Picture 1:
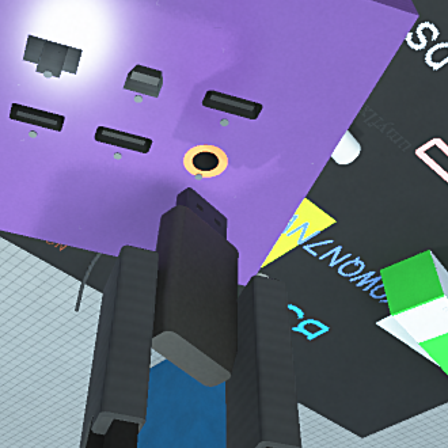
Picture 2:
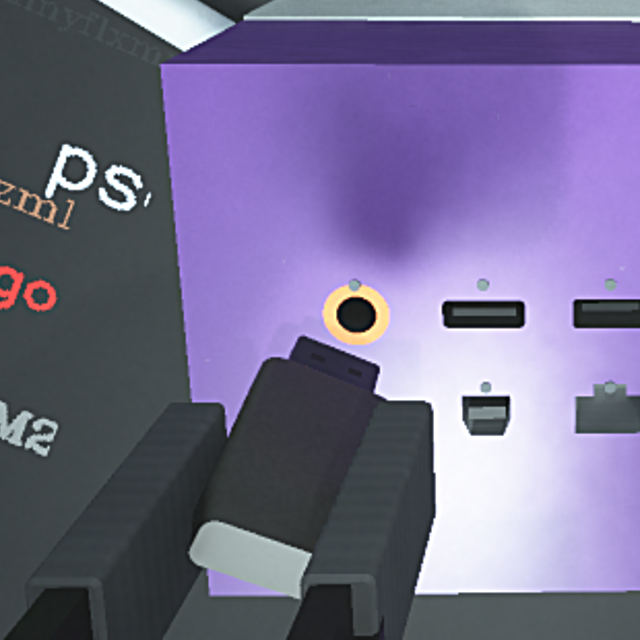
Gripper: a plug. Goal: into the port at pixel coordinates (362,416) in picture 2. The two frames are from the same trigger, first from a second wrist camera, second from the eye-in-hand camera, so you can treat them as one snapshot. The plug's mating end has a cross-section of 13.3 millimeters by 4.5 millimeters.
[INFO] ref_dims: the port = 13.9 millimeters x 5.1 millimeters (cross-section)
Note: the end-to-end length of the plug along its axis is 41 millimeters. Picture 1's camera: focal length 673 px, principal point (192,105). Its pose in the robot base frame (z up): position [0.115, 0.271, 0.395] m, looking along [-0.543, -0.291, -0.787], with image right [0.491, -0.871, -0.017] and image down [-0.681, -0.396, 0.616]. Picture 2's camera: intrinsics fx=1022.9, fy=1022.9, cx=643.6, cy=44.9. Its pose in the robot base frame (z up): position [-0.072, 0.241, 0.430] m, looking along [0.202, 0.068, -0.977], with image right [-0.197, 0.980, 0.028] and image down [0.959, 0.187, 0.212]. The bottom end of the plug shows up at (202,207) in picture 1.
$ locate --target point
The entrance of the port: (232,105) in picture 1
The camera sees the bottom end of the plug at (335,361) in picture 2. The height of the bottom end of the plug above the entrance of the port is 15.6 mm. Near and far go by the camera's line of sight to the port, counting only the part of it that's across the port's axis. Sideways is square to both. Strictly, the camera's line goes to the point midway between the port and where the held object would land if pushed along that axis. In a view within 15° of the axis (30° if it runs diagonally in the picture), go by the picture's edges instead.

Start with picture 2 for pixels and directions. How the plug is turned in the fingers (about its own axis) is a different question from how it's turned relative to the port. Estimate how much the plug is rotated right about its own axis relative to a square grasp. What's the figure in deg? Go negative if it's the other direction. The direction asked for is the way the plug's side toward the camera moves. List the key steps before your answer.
Across its tip, its midline runs from (294,345) to (376,377)
Square in the fingers, that would run from (290,363) to (380,359)
So it's rolled about 28° right
=> +28
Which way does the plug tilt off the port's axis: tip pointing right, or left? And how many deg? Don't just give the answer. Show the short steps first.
Tip at (335,361)
30 mm back along its center line: (289,497)
If it were straight, that would be at (270,485)
The difference has a component of 22.2 px right
At about 8.15 px/mm, that's 22.2 / 8.15 = 2.7 mm
Its back end leans asin(2.7 / 30) = 5° that way, so its tip points left
=> left, 5 degrees
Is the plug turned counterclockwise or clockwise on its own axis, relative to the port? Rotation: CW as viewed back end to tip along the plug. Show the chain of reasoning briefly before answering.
Across its tip, its midline runs from (294,345) to (376,377)
Matched to the port, that would run from (290,363) to (380,359)
So it's rolled about 28° clockwise
=> clockwise
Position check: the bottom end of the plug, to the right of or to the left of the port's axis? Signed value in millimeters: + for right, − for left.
-7.6
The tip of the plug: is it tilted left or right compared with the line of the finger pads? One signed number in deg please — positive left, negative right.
+4
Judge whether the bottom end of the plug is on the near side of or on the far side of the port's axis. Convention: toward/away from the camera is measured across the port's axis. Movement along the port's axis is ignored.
near side
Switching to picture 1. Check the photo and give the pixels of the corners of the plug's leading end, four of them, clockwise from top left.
(175,195), (189,185), (228,218), (214,228)
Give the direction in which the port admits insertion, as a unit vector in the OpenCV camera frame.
[0.02, -0.62, 0.79]
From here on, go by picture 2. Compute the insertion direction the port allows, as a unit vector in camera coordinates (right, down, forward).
[-0.03, -0.21, 0.98]
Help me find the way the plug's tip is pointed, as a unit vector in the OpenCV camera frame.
[-0.10, -0.27, 0.96]
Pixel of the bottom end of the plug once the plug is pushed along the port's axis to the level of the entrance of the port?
(360,313)
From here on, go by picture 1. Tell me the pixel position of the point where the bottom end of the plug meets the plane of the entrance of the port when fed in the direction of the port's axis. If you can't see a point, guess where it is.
(202,161)
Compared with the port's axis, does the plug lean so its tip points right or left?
right
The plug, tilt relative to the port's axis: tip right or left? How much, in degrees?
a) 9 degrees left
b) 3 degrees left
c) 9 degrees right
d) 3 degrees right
d
